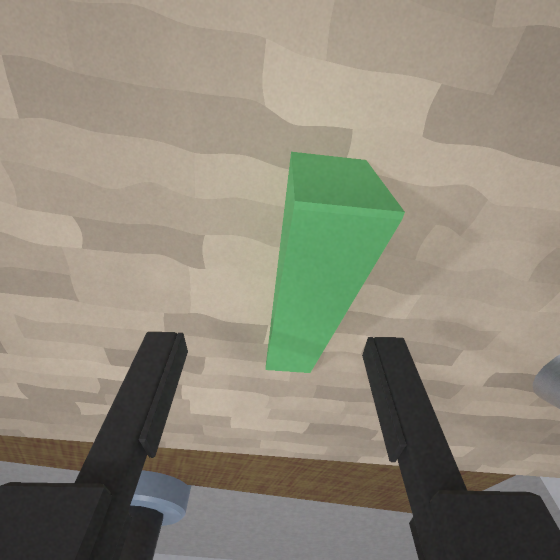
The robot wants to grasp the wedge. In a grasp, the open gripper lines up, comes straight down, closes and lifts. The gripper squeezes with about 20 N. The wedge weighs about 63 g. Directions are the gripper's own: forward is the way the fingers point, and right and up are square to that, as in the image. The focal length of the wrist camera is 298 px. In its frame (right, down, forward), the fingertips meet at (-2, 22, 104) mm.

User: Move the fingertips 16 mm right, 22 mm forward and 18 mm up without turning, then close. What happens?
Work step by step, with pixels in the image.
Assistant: Open fingertips: (235, 263) and (404, 267)
Their height above the table: 17 mm
Way in: clear.
The fingers overlap it by 16 mm from their tips.
Width at the pads: 26 mm
Once gripped, the pads press on it about 5° from head-on.
Weight: about 63 g
Center of mass: (311, 278), 8 mm horizontally from the middle of where it's gripped
The pads can hold that.
Answer: It's held firmly, and lifts cleanly.

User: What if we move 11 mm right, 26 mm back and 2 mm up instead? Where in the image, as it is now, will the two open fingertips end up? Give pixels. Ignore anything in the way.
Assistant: (201, 412) and (426, 417)

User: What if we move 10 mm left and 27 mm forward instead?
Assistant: (178, 291) and (326, 295)
